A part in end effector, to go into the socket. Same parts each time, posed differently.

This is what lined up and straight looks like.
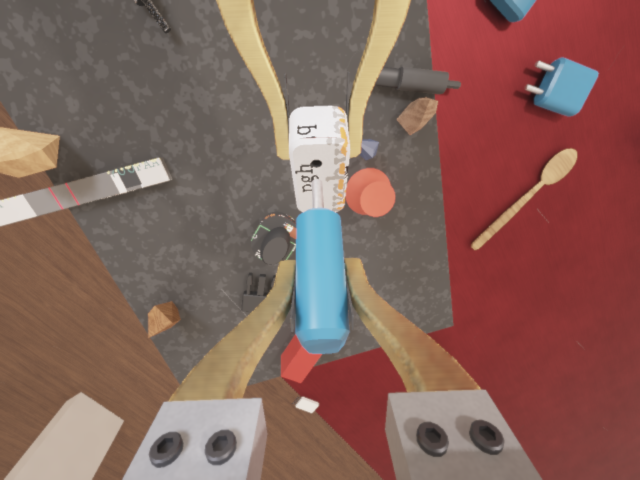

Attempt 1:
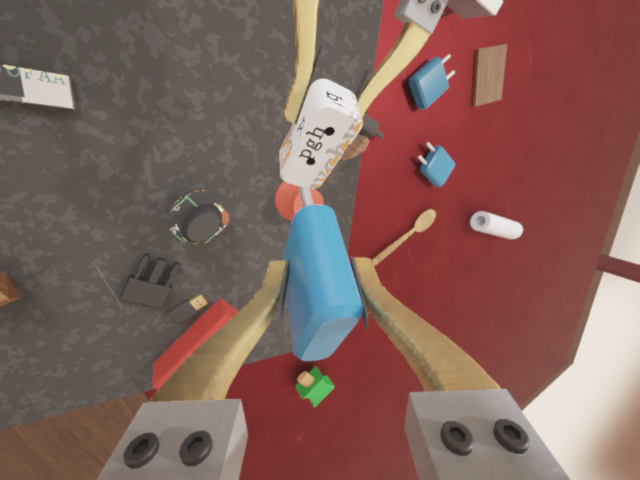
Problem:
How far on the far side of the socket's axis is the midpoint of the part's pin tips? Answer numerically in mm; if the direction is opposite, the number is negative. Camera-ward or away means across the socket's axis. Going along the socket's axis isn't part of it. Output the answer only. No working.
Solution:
7
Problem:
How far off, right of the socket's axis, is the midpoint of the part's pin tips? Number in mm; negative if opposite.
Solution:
-12
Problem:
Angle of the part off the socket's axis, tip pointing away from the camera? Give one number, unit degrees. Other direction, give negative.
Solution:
5
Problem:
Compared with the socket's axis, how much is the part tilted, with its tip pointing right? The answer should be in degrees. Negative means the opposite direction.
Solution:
-5
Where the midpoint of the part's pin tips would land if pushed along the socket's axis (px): (296, 161)
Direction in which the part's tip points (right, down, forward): [-0.18, -0.77, 0.61]
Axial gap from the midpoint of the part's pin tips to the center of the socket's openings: 29 mm

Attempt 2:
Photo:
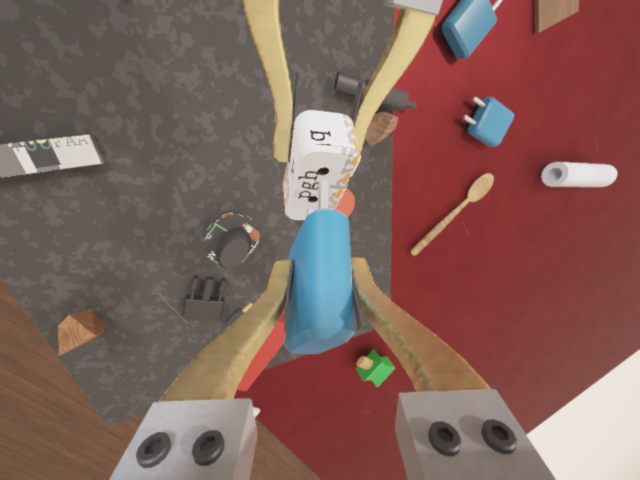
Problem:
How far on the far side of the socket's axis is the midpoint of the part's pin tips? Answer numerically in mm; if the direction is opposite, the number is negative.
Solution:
2
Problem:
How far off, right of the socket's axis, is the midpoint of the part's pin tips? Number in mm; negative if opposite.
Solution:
-1
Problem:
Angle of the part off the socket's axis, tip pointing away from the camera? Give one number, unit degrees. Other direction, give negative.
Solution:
3
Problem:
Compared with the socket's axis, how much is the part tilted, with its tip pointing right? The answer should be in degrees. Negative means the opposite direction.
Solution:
7
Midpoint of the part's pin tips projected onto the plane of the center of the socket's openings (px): (315, 190)
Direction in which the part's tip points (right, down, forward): [0.00, -0.88, 0.48]
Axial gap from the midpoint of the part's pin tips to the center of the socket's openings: 4 mm

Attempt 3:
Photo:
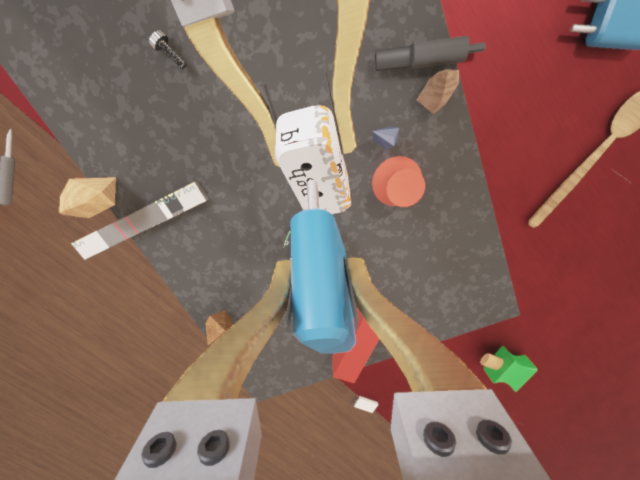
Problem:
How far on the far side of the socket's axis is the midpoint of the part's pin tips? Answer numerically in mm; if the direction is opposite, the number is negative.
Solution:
1
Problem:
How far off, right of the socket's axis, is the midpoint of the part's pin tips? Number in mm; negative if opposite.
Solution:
2
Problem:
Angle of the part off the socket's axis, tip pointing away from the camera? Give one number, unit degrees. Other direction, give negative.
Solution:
0
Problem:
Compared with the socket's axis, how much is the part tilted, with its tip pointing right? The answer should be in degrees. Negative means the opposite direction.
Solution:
-1
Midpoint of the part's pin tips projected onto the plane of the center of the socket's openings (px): (316, 182)
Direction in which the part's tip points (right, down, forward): [-0.07, -0.88, 0.48]
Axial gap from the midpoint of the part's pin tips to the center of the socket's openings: 8 mm
